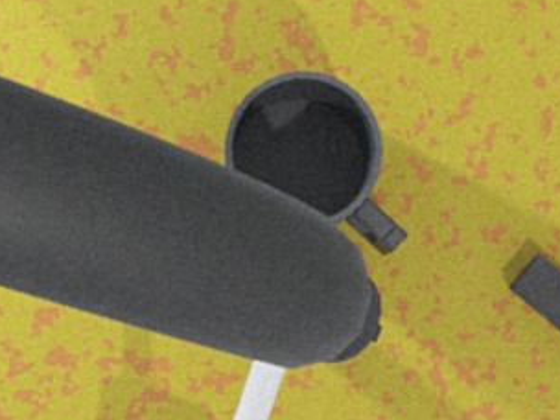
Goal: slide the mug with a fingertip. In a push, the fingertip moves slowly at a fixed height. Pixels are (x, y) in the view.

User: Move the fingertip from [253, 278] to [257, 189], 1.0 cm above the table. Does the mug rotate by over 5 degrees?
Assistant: Yes
